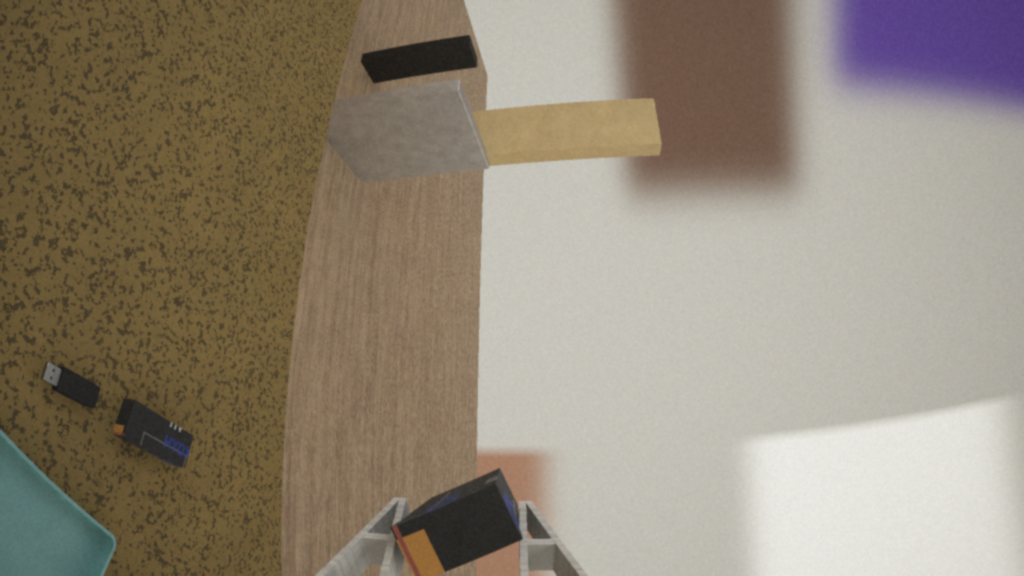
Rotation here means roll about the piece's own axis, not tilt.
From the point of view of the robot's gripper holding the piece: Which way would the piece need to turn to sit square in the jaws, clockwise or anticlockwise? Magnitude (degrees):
25° clockwise
